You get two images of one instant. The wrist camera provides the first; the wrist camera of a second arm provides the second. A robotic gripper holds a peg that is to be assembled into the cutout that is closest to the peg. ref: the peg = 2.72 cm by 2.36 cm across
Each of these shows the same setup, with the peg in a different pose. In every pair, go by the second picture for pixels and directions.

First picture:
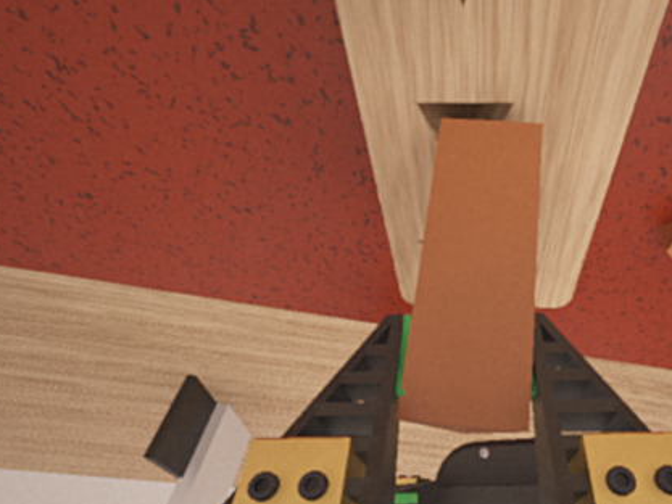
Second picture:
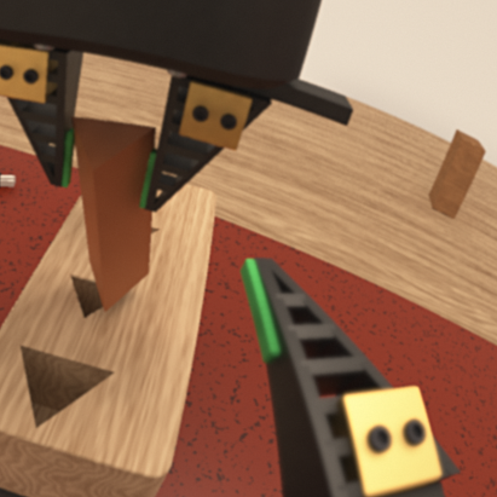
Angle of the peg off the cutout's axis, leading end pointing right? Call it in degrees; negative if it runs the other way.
7
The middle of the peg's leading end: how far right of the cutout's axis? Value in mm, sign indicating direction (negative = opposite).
8
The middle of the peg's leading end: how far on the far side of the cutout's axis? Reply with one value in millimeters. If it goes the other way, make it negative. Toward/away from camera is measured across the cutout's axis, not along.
0
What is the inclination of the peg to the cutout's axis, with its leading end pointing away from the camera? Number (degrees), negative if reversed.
17

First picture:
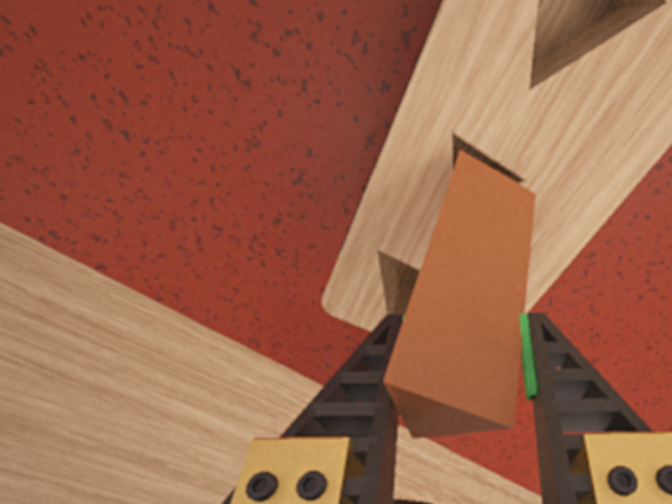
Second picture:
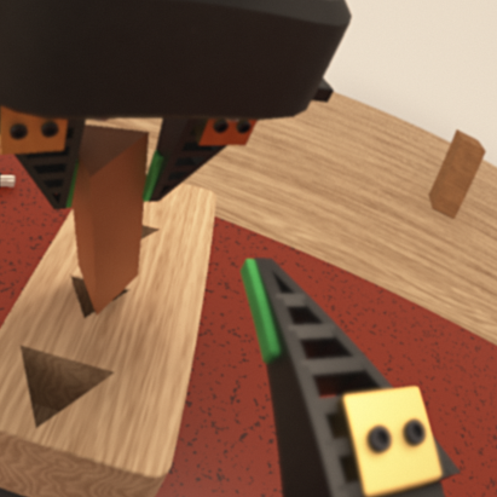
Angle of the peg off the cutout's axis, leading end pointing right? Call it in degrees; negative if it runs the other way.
5
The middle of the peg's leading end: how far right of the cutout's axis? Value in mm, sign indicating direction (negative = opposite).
4
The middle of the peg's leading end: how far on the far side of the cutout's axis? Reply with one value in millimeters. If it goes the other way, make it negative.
-1
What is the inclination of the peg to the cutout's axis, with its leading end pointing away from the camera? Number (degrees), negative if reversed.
17

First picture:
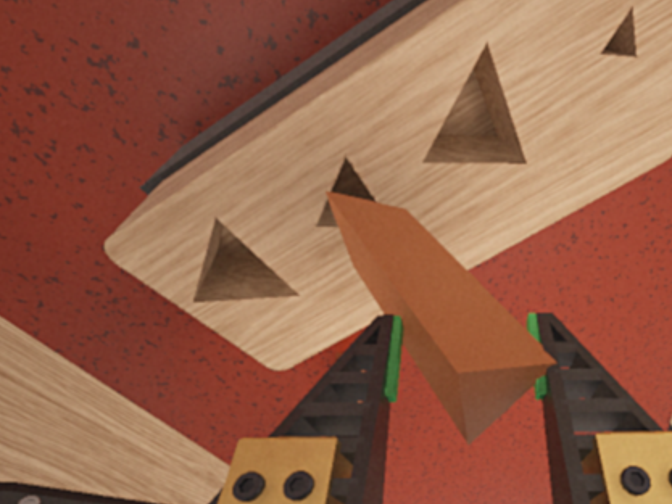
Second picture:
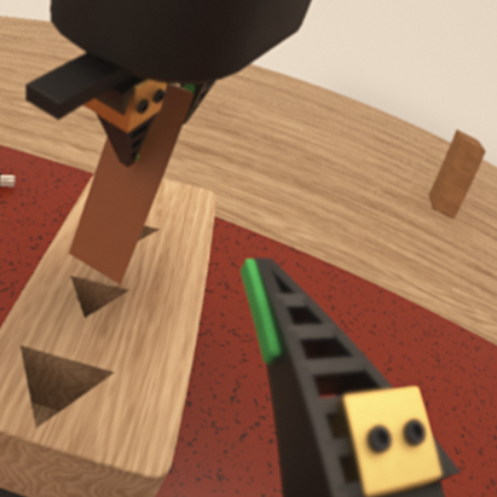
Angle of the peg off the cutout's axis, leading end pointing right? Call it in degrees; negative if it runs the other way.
-12
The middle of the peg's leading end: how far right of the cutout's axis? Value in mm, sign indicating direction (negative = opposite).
2
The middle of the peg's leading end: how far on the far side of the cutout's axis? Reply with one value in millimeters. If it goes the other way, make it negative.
2
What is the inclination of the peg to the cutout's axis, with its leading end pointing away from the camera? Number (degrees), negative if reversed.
-12

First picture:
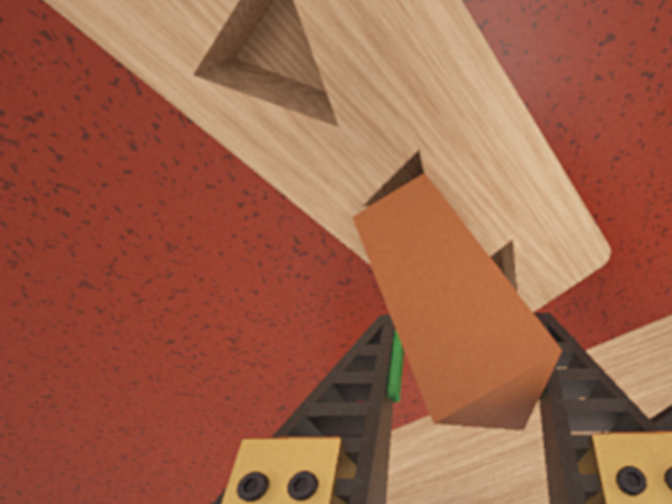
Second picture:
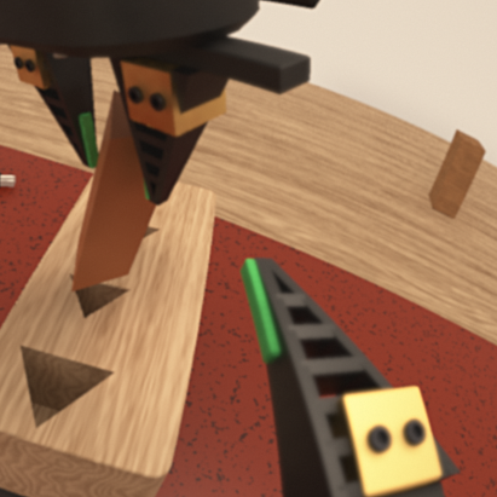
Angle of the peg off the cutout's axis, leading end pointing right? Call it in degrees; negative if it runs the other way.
-6
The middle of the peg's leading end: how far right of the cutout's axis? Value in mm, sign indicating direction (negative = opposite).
-2
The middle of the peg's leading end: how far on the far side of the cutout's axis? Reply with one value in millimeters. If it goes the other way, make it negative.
1
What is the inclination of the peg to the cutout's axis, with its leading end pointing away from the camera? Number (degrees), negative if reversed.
14

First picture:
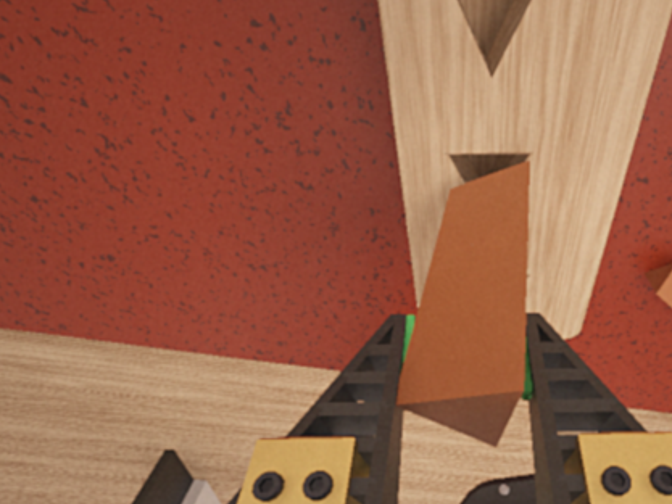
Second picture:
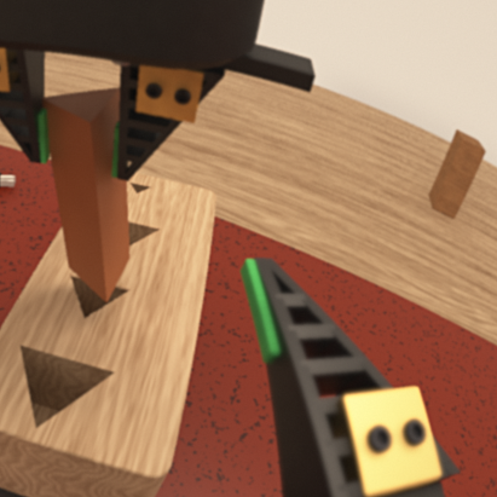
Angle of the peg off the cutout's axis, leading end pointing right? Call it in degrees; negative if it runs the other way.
9
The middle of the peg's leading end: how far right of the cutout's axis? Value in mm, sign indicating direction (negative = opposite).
2
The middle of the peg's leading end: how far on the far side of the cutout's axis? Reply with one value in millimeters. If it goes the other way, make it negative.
-2
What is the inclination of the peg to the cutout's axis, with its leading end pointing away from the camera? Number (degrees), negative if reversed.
7
